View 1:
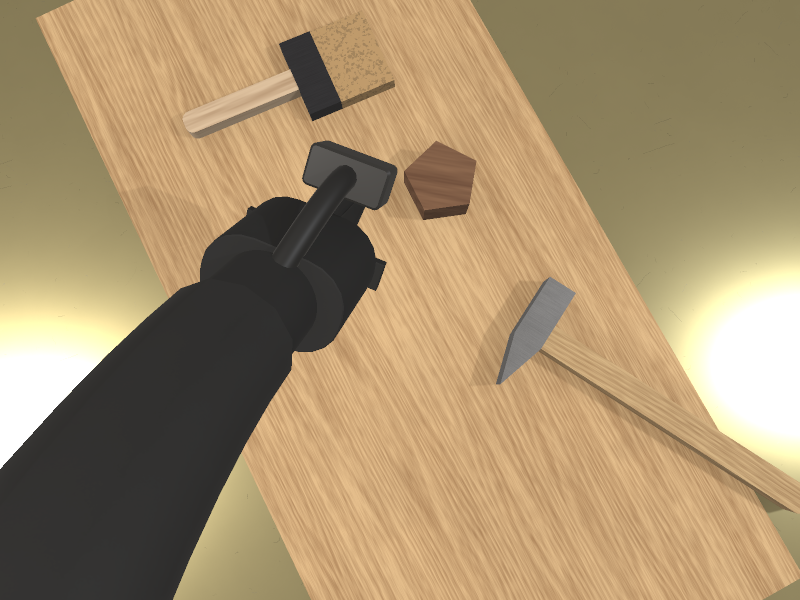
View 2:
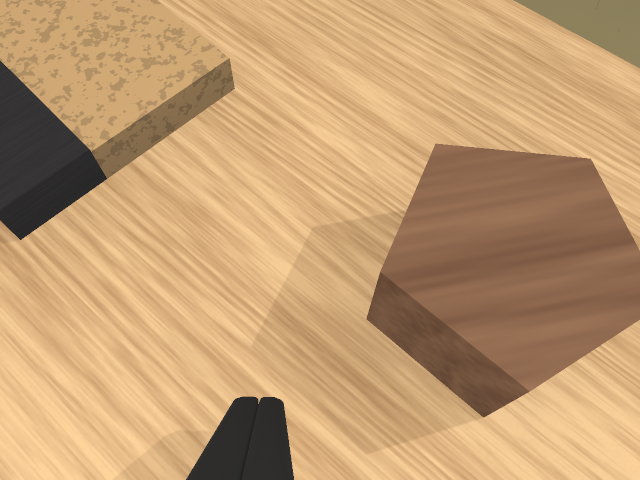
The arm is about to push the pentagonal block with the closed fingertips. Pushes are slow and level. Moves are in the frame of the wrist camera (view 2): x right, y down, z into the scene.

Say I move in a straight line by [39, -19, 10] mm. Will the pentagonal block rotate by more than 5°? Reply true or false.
false

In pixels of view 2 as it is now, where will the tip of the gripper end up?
[449, 301]

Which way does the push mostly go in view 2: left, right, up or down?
right
